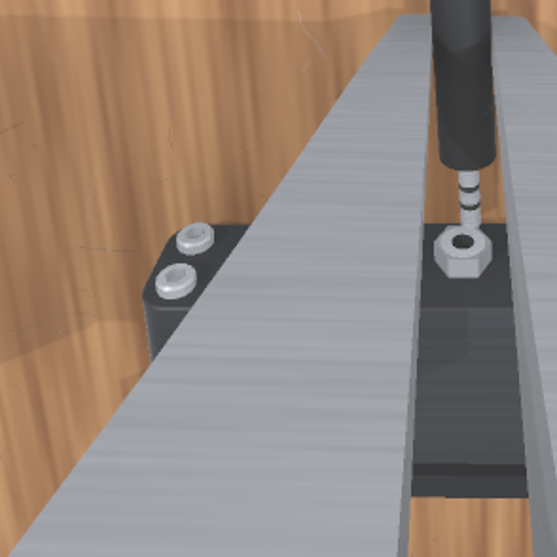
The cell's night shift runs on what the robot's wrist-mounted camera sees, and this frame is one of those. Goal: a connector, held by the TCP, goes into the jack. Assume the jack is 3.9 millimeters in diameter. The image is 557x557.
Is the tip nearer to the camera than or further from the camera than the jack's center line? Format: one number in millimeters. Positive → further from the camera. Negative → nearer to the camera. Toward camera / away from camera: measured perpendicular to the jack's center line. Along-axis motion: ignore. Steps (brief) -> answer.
Tip at [471, 225], jack at [462, 241]
Gap along the axis ≈ 1.1 mm
Pushed straight in, it lands at [471, 230]
Its miss has a component of 11.3 px further from the camera
Scale that way ≈ 3.89 px/mm
Offset = 11.3 / 3.89 = 2.9 mm
=> 2.9
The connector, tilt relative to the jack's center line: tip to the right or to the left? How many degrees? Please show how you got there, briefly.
Tip at [471, 225]
30 mm back along its center line: [463, 69]
If it were straight, that would be at [470, 68]
The difference has a component of 6.8 px to the left
At about 6.09 px/mm, that's 6.8 / 6.09 = 1.1 mm
Its rear end leans asin(1.1 / 30) = 2° that way, so its tip points to the right
=> 2° right
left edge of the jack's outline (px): [451, 241]
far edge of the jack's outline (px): [462, 234]
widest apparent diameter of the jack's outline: 23 px
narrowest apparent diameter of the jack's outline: 15 px
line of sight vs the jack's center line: 51°
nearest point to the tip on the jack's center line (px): [462, 236]
